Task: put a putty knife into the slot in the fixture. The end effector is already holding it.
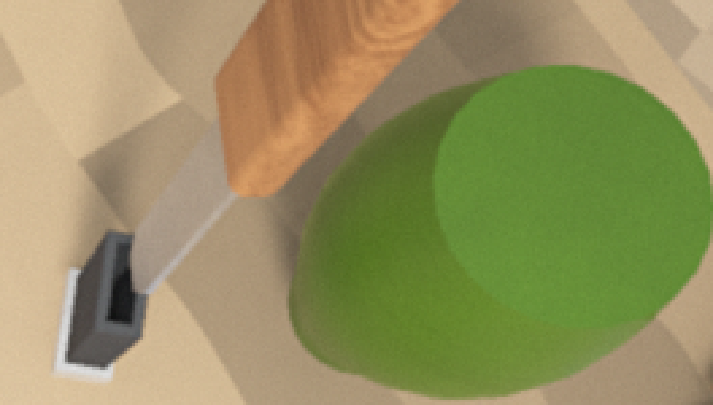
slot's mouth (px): (125, 283)
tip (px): (134, 273)
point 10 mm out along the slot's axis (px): (133, 273)
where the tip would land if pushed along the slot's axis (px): (125, 283)
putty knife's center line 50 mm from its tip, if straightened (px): (188, 211)
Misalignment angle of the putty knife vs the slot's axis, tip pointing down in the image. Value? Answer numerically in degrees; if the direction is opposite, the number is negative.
4.8
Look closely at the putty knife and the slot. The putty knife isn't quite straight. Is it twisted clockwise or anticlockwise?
anticlockwise
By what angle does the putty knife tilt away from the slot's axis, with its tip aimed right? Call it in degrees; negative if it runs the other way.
-3.0
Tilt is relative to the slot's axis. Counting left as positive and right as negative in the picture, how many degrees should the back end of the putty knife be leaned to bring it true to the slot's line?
3.0°
